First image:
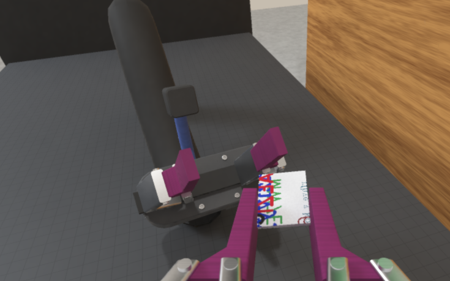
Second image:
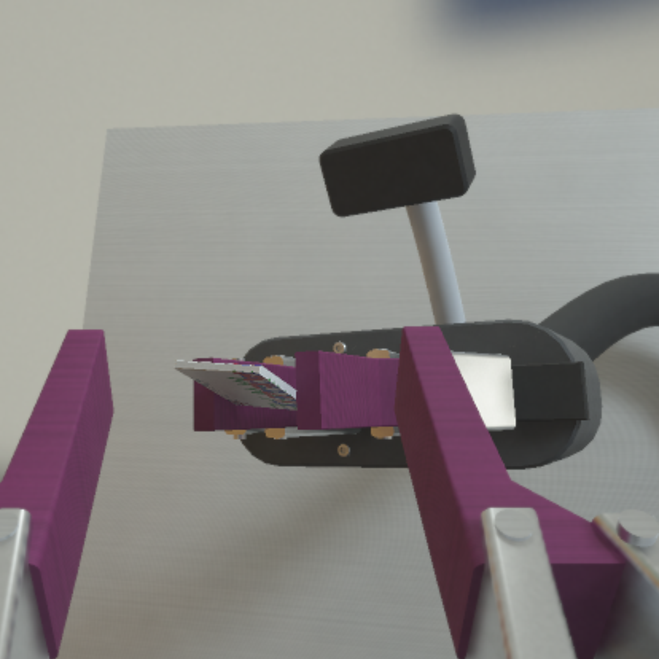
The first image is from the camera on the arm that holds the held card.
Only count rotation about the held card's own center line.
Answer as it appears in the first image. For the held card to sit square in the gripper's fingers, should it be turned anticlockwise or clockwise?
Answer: Clockwise
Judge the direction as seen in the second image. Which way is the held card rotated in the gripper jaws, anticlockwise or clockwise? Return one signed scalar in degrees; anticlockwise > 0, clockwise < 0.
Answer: -5.8
